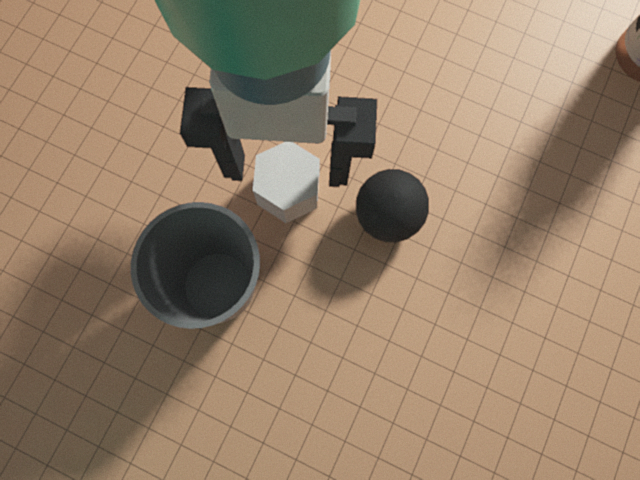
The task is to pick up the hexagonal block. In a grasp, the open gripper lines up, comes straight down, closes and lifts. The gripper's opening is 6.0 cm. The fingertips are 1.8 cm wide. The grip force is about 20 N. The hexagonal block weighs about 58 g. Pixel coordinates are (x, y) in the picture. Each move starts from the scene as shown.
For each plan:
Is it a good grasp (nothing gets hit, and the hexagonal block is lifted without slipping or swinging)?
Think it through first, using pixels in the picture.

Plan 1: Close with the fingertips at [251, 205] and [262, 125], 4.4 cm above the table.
Way in: clear.
Between the pads: nothing. They close 0.9 cm short of it.
Answer: No

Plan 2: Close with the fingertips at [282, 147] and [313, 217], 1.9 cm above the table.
Way in: clear.
The fingers overlap it by 1.6 cm from their tips.
Width at the pads: 4.6 cm
Once gripped, the pads press on it head-on.
Weight: about 58 g
Center of mass: [287, 182], 0.8 cm horizontally from the middle of where it's gripped
The pads can hold that.
Answer: Yes

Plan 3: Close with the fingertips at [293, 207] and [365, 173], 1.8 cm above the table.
Way in: a finger hits the ball at [380, 172].
Answer: No

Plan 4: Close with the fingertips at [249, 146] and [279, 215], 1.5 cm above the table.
Way in: a finger hits the hexagonal block at [283, 210].
Answer: No

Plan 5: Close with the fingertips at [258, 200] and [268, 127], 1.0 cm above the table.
Way in: a finger hits the hexagonal block at [267, 199].
Answer: No
